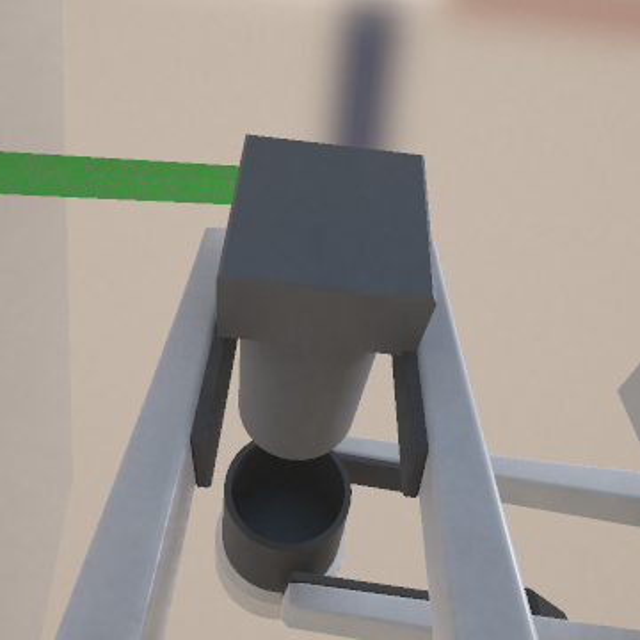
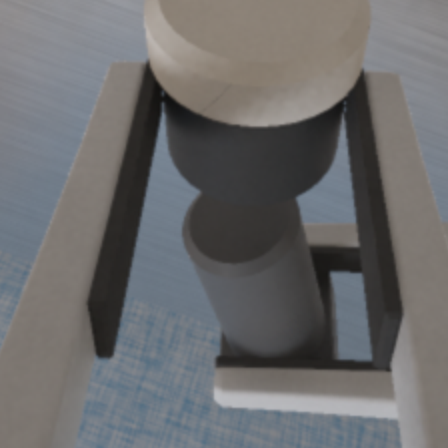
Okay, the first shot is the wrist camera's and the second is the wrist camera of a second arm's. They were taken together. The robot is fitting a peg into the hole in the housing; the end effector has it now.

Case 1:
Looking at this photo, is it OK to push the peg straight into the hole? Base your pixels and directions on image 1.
Not yet. Tilt the peg's back end 12° away from the viewer, pivoting on its leading end. Shift the peg 0.8 mm to the right and 1.8 mm toward the viewer. Then guide it straight in.
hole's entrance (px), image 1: [288, 486]
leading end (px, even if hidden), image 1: [296, 405]
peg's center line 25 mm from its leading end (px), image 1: [309, 336]
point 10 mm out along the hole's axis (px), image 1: [292, 459]
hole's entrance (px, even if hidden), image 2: [252, 133]
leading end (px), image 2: [239, 216]
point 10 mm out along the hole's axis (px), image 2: [251, 171]
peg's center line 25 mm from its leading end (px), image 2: [262, 284]
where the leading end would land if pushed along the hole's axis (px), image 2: [241, 129]
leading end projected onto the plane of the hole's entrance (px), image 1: [285, 477]
